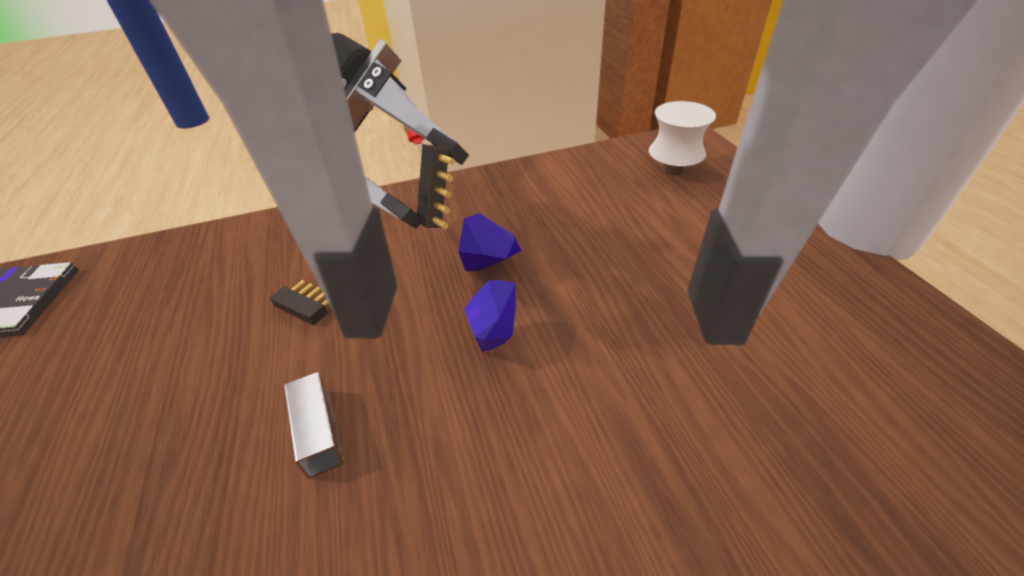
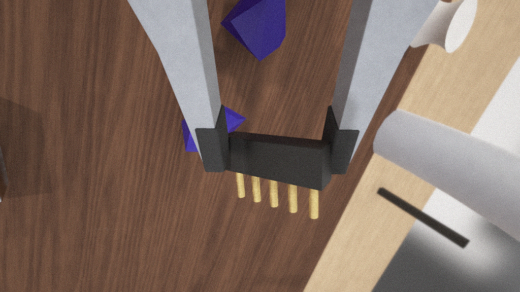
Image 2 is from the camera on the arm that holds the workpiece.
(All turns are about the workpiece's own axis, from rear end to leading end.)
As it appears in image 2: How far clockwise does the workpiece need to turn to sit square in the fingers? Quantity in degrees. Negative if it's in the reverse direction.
-31

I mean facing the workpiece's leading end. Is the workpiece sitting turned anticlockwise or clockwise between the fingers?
anticlockwise

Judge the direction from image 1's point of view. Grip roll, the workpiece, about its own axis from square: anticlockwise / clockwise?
anticlockwise

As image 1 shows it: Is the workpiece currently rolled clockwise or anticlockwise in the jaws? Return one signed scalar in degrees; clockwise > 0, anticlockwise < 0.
-31
